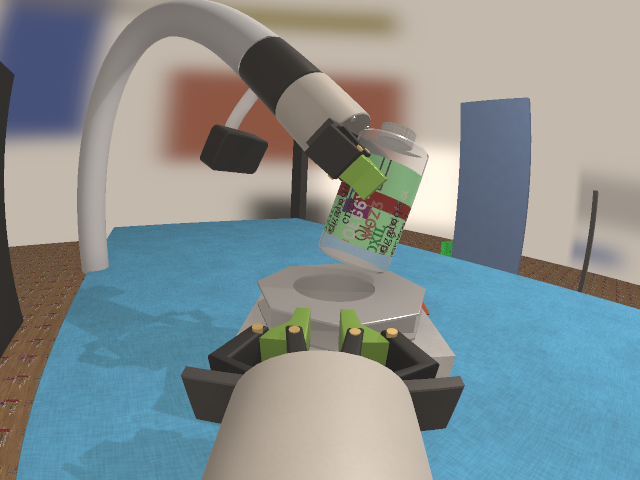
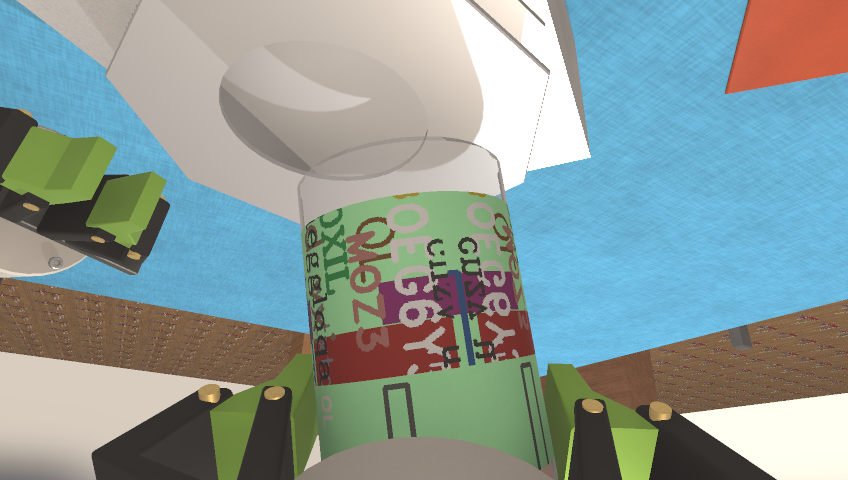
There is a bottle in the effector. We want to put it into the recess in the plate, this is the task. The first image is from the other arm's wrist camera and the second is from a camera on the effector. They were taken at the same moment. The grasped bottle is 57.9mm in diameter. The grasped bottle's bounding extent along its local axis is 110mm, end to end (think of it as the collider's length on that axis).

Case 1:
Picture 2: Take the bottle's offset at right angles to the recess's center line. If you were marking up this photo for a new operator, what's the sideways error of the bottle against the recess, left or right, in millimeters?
Right, 23 mm
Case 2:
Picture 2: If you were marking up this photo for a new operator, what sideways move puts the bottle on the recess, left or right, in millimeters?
Left, 23 mm
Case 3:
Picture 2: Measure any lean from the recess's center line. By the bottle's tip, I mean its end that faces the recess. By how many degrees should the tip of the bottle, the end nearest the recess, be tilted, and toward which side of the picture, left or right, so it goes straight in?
13° to the right
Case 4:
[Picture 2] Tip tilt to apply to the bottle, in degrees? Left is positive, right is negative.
-13°
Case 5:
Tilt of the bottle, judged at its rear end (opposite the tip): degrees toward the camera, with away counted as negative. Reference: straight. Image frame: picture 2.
-13°
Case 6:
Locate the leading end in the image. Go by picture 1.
(351, 259)
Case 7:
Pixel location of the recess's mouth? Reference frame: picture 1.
(334, 285)
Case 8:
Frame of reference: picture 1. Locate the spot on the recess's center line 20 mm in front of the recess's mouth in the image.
(335, 259)
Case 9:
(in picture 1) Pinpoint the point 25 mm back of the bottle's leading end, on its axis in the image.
(363, 230)
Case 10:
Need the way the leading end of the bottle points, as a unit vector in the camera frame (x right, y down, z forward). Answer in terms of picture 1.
[-0.34, 0.93, 0.13]
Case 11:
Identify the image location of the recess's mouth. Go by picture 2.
(326, 123)
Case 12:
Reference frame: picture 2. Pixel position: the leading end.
(399, 177)
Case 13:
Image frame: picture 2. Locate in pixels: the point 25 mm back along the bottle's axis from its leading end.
(410, 261)
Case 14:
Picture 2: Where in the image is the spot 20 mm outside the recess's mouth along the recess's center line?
(316, 179)
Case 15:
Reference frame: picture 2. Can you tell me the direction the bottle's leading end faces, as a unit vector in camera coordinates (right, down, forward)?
[-0.14, -0.97, 0.22]
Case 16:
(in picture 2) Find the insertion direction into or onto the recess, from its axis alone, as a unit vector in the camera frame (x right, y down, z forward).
[0.04, -0.89, 0.46]
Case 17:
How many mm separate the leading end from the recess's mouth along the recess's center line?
16 mm
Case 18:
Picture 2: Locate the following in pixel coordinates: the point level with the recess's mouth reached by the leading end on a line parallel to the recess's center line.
(402, 134)
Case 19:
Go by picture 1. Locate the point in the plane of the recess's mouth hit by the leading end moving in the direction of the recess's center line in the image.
(350, 278)
